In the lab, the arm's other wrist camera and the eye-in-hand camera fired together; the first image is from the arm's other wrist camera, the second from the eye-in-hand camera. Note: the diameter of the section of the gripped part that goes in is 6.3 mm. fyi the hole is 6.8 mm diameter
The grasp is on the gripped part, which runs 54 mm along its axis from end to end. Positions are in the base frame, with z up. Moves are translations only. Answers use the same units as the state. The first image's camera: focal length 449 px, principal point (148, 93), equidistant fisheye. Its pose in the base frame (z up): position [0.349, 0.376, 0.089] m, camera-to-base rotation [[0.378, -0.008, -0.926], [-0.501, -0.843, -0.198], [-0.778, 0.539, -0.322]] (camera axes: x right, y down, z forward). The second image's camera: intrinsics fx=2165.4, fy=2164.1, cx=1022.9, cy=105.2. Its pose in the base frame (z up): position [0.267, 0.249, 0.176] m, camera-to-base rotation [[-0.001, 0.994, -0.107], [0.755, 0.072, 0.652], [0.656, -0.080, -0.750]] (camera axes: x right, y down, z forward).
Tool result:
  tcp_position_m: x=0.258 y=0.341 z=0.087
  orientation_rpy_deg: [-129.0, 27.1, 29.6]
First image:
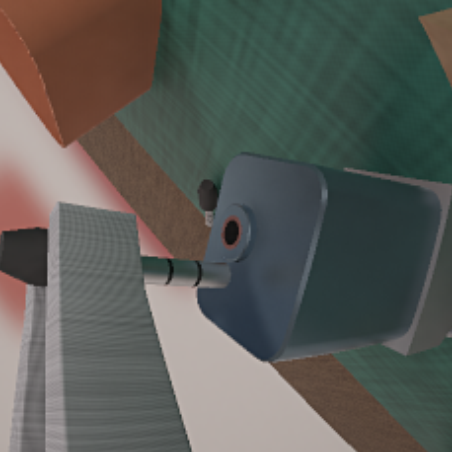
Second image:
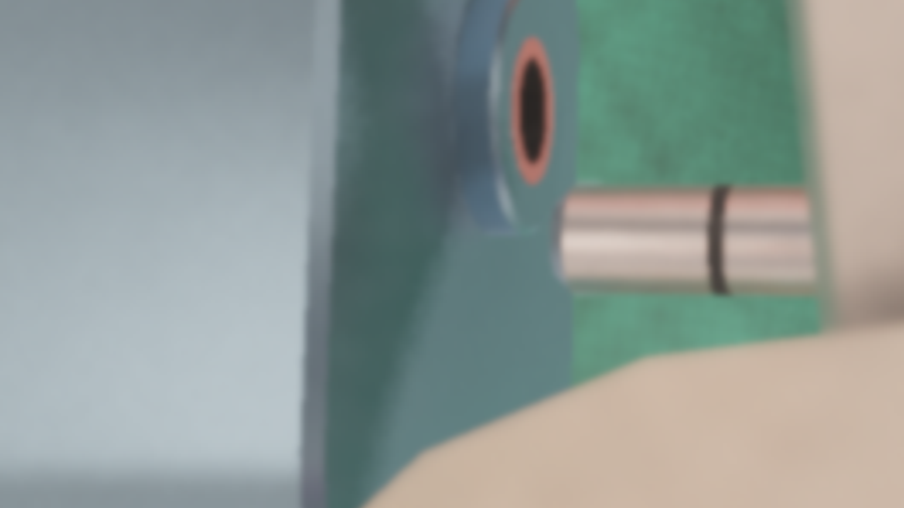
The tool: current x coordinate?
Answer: 0.258 m
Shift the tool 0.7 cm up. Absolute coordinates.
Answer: x=0.258 y=0.341 z=0.094
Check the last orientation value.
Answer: [-129.0, 27.1, 29.6]
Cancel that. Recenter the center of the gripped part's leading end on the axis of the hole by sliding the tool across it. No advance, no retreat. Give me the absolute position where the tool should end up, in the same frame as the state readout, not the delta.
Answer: x=0.250 y=0.347 z=0.080
